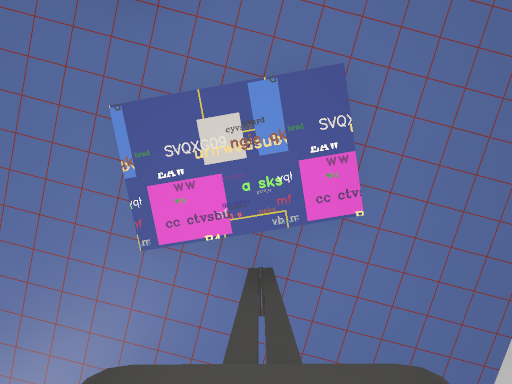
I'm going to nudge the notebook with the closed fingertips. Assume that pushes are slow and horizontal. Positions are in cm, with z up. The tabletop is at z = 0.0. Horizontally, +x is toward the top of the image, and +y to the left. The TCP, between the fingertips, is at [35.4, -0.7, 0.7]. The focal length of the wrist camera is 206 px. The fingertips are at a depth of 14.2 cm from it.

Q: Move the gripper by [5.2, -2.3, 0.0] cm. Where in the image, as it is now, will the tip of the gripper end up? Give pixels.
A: [294, 201]

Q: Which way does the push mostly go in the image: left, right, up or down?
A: up

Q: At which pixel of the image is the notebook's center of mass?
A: [238, 161]

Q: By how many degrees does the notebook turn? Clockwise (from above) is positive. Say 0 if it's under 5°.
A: -15
